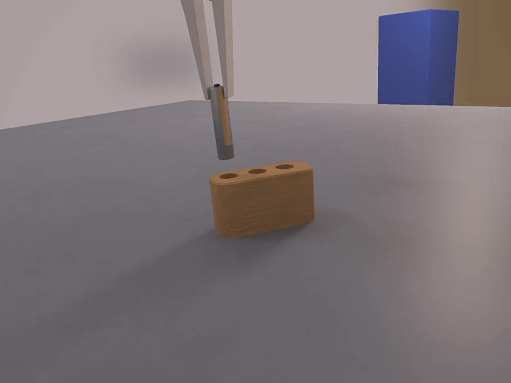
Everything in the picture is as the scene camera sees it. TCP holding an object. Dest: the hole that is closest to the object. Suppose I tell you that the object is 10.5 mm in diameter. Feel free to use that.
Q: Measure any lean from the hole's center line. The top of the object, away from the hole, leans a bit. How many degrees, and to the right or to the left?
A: 2° to the left

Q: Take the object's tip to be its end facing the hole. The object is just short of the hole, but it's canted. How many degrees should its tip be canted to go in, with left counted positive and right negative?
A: +2°
